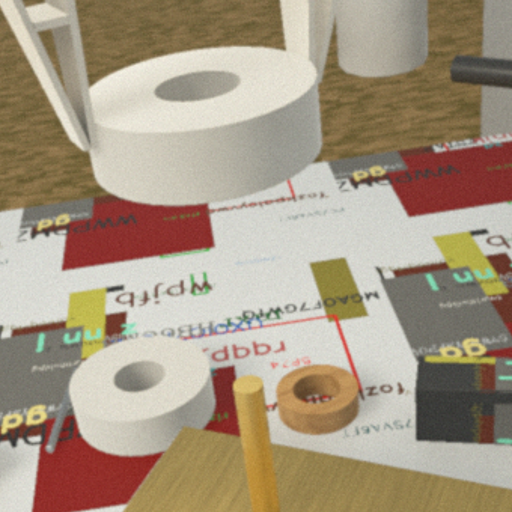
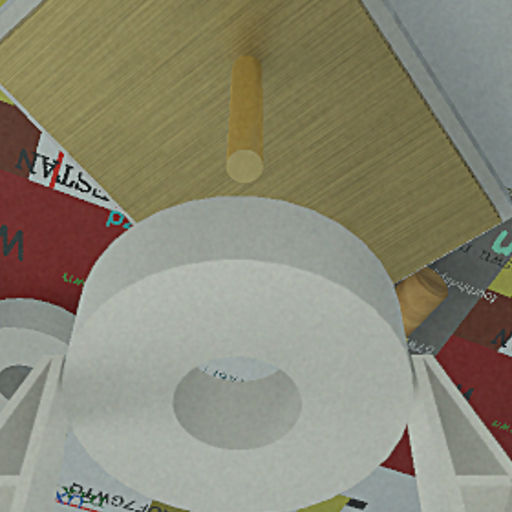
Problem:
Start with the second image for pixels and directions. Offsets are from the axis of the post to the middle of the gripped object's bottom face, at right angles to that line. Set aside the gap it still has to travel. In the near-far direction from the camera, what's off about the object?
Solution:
It's too near the camera.

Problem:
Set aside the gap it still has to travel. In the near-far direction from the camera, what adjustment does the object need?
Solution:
Move it farther from the camera.
